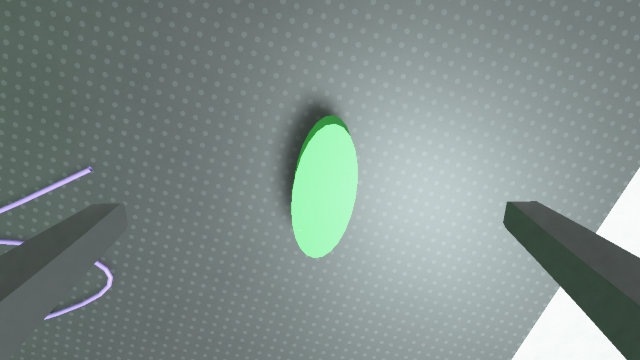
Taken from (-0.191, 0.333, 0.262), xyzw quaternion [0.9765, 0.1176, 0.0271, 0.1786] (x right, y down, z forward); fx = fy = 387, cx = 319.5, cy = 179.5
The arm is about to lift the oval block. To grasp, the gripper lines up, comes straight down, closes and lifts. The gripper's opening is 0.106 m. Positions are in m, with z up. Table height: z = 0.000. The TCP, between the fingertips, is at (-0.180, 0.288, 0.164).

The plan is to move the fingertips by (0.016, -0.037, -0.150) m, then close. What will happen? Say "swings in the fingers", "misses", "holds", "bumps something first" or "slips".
holds
